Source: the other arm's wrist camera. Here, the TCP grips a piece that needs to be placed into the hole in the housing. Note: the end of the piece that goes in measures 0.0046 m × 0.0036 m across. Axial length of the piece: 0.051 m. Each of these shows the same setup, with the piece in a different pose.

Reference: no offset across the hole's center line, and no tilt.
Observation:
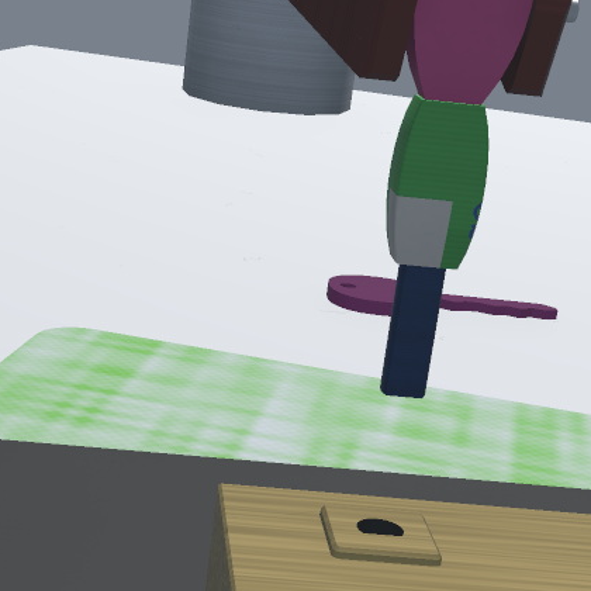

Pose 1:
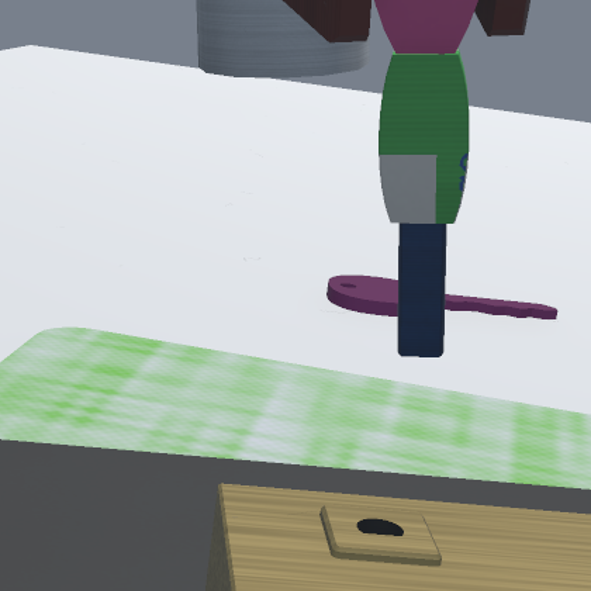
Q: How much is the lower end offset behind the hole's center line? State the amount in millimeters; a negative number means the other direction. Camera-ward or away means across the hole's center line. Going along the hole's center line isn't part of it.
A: -0.4

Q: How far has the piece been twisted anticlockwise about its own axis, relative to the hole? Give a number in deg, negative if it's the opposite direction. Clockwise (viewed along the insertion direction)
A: -12
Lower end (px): (420, 353)
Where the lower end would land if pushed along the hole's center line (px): (391, 532)
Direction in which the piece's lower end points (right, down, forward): [0.04, 0.94, 0.33]

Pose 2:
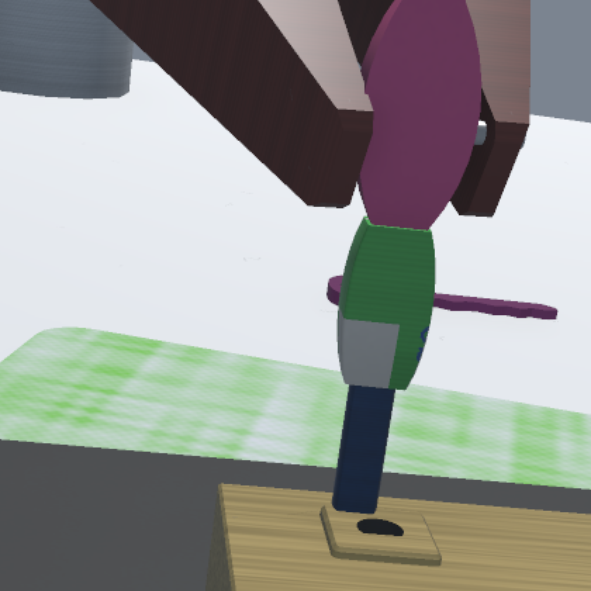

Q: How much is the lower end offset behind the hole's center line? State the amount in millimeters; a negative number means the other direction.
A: -3.8

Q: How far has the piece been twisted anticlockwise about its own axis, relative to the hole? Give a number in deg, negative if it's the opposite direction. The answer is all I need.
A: -2
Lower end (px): (353, 507)
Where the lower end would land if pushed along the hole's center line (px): (348, 538)
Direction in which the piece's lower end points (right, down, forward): [-0.11, 0.94, 0.32]

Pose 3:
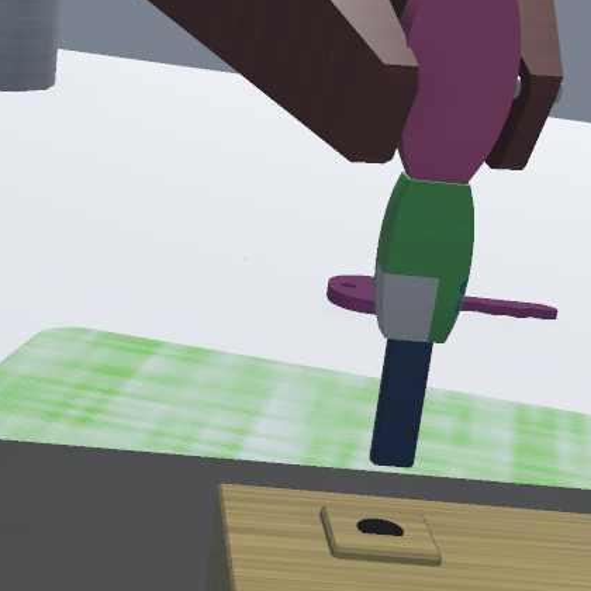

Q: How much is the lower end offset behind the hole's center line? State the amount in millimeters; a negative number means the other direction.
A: -0.1

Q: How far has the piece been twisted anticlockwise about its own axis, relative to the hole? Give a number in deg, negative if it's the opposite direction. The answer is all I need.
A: 0
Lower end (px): (391, 461)
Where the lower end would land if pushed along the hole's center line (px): (380, 529)
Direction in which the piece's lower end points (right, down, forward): [-0.10, 0.94, 0.32]

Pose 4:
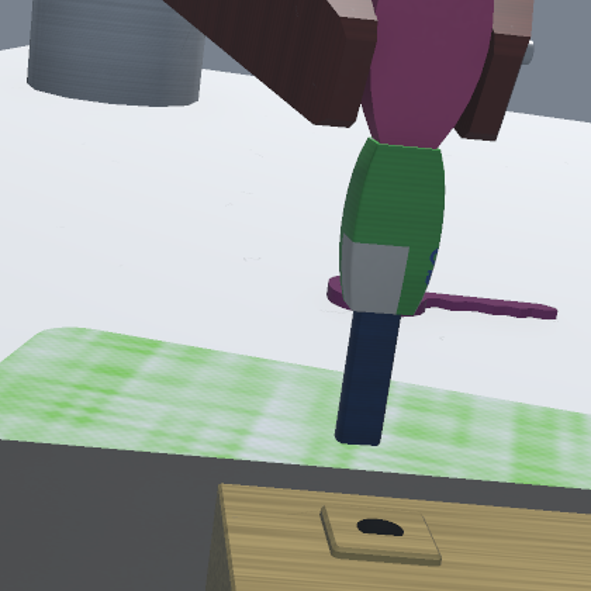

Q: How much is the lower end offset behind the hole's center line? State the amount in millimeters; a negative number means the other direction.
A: -5.2

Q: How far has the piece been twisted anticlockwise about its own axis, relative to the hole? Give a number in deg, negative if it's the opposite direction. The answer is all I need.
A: +5
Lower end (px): (357, 440)
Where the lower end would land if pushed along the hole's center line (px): (341, 543)
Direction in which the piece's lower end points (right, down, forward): [-0.11, 0.94, 0.31]

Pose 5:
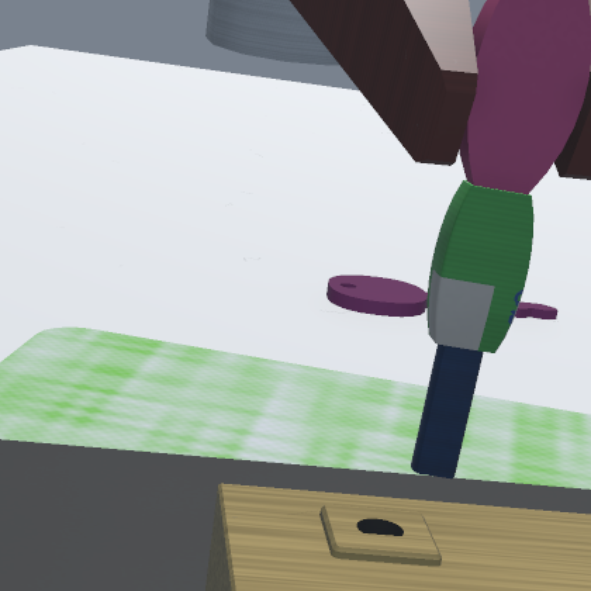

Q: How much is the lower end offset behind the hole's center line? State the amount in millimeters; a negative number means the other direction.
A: -0.2

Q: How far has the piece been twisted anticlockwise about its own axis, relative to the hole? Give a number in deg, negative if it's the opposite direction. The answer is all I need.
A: -2
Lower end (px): (432, 472)
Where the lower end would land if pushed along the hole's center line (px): (421, 537)
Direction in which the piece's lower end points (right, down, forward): [-0.17, 0.95, 0.26]

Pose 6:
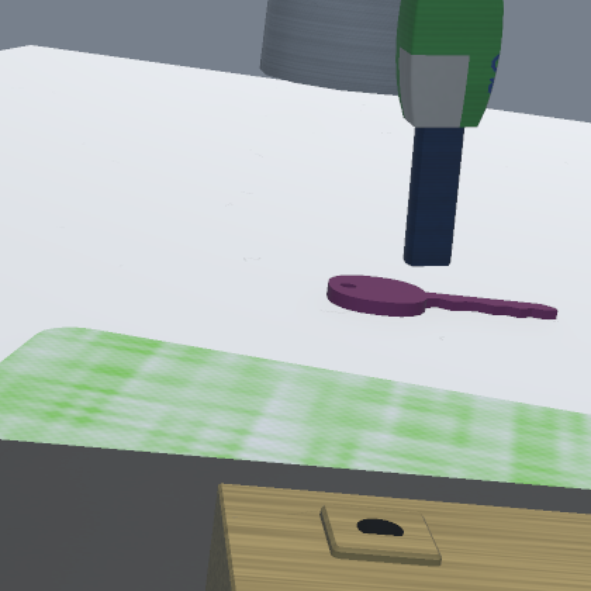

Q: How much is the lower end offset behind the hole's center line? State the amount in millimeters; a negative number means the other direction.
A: -1.3

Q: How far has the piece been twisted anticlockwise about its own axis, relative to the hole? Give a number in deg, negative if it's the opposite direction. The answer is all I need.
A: +6
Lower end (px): (426, 262)
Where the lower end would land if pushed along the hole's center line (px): (382, 534)
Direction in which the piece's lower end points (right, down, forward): [-0.03, 0.92, 0.39]

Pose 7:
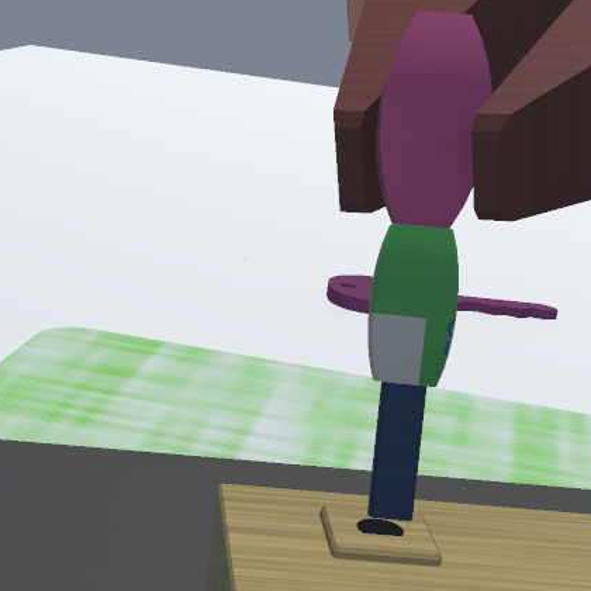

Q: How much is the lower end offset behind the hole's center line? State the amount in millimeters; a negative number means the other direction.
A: -3.4

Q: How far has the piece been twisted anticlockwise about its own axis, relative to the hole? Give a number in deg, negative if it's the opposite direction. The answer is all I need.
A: -7
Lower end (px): (389, 517)
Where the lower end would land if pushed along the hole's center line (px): (385, 543)
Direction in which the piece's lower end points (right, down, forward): [-0.10, 0.99, 0.04]
